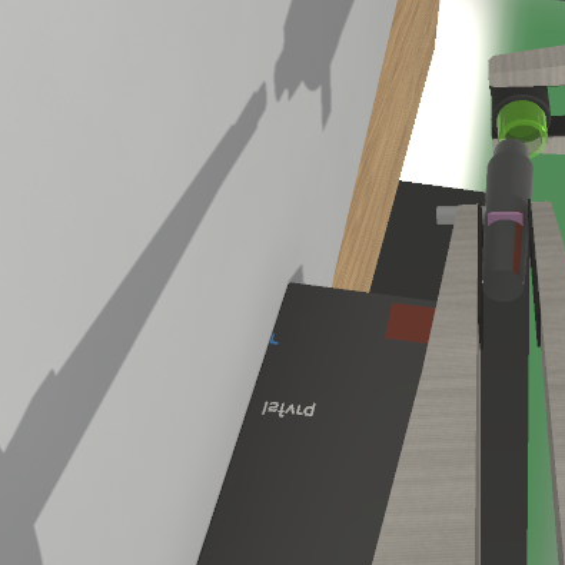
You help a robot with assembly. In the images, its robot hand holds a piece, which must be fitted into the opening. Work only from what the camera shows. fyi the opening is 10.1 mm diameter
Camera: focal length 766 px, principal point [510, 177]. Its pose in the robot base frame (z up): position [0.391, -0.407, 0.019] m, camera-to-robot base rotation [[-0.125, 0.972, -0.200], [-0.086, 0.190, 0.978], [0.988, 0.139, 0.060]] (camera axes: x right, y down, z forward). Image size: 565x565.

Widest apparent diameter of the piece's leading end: 34 px
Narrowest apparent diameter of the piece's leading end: 28 px
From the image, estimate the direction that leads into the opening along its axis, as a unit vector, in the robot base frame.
[-0.77, 0.63, -0.08]
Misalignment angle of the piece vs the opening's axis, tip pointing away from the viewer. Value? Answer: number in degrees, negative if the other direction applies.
6
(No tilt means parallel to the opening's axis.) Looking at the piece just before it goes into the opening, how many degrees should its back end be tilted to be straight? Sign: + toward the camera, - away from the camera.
-6°
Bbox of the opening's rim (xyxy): [503, 124, 542, 155]
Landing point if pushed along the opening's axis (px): [510, 130]
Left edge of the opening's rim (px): [503, 141]
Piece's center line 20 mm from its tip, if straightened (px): [514, 206]
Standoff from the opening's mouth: 9.4 mm
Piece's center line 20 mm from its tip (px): [508, 200]
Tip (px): [511, 152]
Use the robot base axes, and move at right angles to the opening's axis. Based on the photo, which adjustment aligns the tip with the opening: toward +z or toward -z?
+z
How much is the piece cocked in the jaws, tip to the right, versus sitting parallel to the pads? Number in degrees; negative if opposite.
4
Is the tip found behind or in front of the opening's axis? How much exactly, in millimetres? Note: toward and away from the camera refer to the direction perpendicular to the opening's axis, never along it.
3.6 mm in front
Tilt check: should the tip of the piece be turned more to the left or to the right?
left
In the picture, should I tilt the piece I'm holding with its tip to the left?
Yes
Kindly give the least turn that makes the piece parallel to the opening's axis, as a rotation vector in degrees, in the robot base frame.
[-3, -3, 5]
